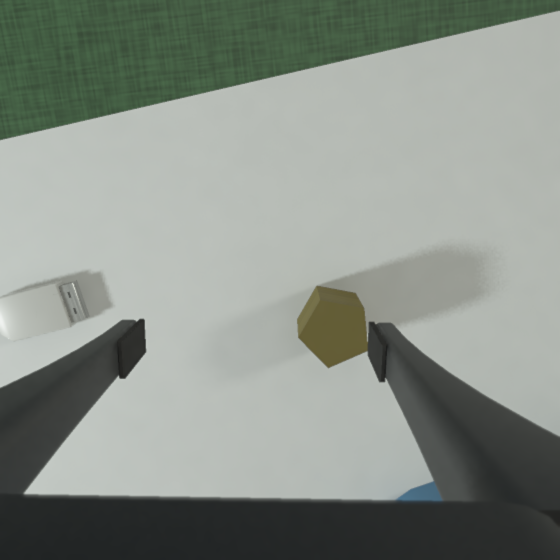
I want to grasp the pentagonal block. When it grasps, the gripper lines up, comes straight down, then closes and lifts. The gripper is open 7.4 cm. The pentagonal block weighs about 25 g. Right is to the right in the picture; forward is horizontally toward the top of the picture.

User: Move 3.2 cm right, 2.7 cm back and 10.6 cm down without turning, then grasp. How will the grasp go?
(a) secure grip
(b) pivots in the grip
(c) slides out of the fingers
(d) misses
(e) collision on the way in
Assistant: a

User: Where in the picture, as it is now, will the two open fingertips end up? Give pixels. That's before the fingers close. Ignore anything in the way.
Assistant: [259, 320] and [393, 322]
